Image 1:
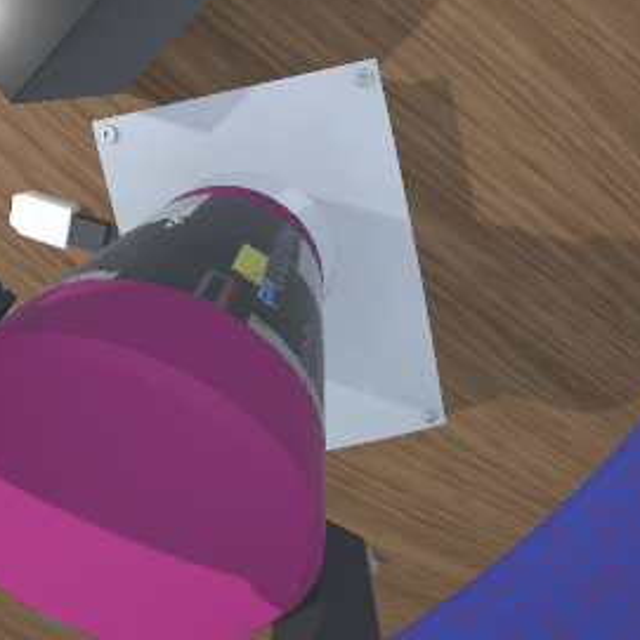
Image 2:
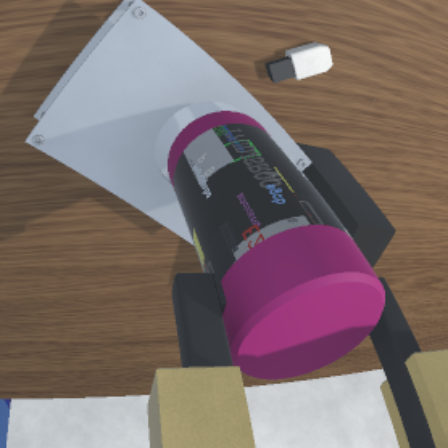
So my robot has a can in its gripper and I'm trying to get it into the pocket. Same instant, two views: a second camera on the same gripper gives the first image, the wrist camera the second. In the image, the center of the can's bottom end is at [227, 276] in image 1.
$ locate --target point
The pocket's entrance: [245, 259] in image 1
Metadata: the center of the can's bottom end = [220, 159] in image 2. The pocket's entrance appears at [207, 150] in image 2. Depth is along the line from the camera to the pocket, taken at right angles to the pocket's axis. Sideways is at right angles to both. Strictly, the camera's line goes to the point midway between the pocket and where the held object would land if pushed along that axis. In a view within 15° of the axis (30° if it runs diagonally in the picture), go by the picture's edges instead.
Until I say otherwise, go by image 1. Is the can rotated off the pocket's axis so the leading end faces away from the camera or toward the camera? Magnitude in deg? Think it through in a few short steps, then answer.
If it were straight, the can would be seen about 21° from end-on
It's seen about 20° from end-on
Its tail end leans 21 - 20 = 1° toward the camera, so its leading end points away from the camera
=> away, 1°

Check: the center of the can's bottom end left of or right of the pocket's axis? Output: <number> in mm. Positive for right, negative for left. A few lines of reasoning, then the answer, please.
Leading end at [227, 276], pocket at [245, 259]
Gap along the axis ≈ 15.9 mm
Pushed straight in, it lands at [233, 260]
Its miss has a component of 10.9 px left
Scale that way ≈ 2.89 px/mm
Offset = 10.9 / 2.89 = 3.8 mm
=> -3.8

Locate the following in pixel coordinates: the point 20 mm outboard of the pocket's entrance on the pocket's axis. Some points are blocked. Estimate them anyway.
[239, 279]

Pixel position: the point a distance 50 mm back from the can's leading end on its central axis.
[195, 338]

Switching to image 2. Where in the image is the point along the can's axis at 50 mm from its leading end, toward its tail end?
[252, 213]

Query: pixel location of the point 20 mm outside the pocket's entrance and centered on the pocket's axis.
[216, 167]

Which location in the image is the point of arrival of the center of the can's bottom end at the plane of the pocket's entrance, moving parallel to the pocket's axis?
[213, 146]

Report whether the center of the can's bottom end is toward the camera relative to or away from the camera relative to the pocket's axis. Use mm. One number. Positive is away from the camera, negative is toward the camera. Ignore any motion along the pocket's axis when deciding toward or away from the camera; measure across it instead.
-1.0

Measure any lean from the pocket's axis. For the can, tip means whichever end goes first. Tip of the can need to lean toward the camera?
No
